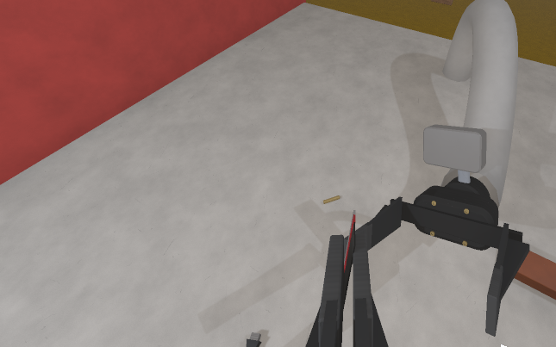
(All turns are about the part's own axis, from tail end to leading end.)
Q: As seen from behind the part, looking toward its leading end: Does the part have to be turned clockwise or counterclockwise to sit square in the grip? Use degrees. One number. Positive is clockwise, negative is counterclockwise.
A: -10.4
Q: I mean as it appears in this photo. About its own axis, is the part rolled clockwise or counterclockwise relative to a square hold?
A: clockwise
